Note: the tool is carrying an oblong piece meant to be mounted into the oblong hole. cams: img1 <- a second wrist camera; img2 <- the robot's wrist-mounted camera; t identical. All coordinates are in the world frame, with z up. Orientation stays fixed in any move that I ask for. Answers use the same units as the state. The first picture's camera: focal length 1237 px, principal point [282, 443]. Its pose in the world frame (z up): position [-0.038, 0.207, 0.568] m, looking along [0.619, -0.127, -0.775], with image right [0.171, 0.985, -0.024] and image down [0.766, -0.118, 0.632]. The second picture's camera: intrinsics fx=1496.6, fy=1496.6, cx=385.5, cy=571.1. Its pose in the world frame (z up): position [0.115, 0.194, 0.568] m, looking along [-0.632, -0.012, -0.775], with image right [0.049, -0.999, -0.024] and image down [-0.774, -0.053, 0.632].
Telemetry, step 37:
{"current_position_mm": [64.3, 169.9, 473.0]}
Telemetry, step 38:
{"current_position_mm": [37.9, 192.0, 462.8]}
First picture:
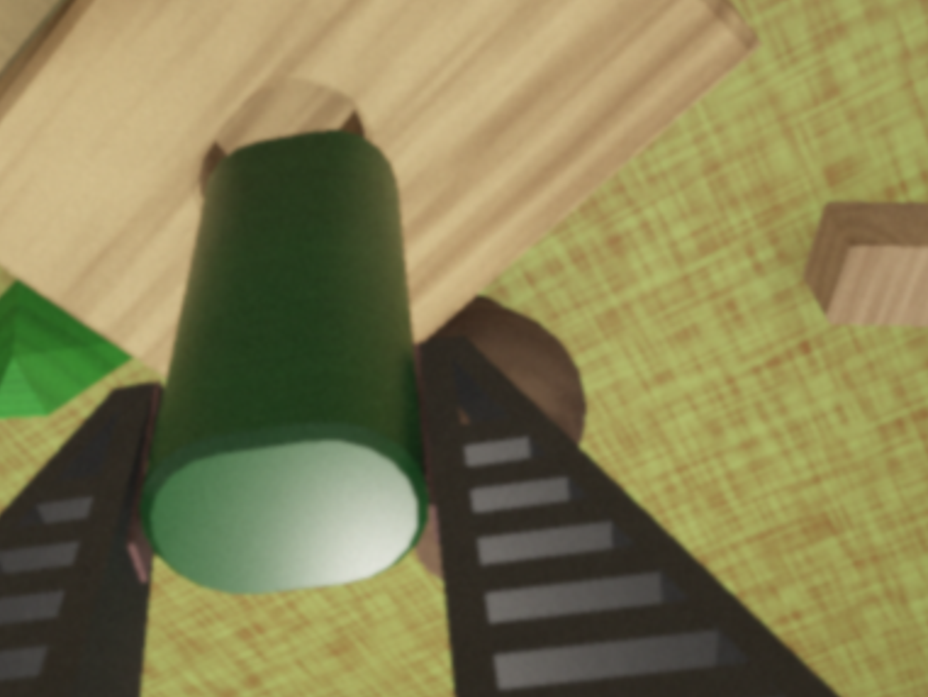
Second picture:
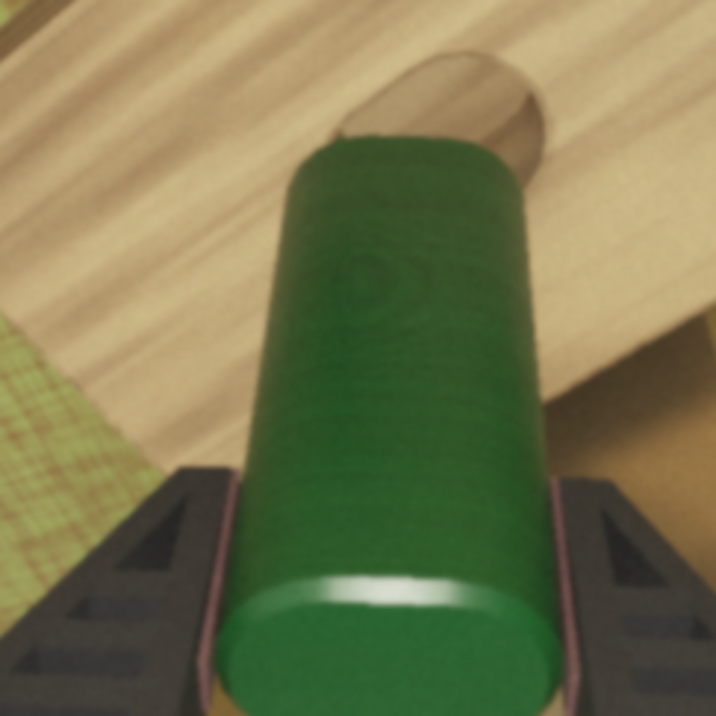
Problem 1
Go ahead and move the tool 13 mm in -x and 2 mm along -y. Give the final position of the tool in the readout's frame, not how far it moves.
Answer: [24.9, 190.0, 462.8]
